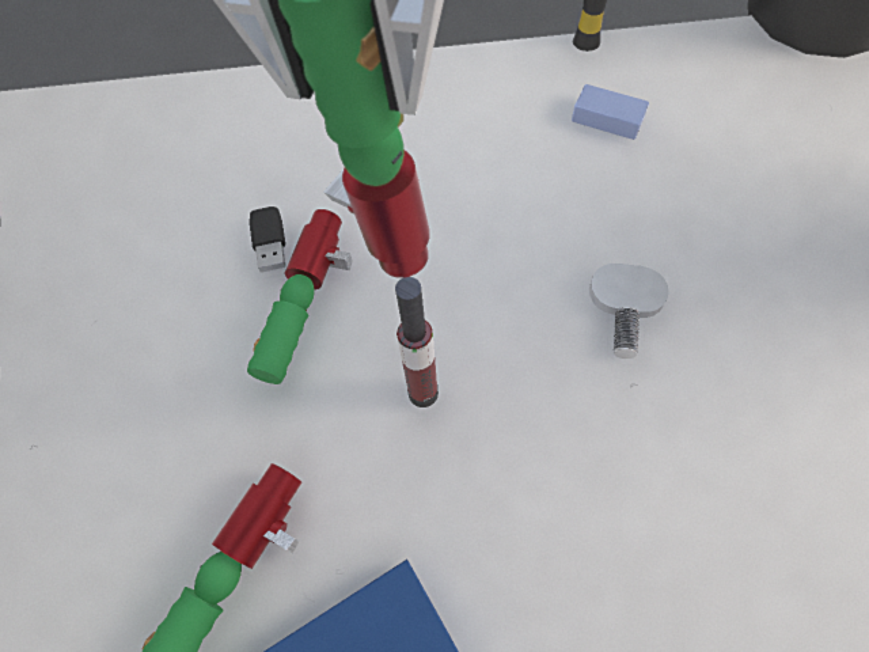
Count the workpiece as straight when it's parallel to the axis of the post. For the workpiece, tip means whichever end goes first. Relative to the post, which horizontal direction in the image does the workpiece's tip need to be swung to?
Left
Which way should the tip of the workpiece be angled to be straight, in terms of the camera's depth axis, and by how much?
Away from the camera, 2.6°
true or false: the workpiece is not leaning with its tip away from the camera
true
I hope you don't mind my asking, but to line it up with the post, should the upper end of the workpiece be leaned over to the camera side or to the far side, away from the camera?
Camera side
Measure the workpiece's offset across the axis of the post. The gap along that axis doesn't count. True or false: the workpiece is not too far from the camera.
False
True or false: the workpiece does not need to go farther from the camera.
True
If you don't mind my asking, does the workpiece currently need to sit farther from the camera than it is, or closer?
closer
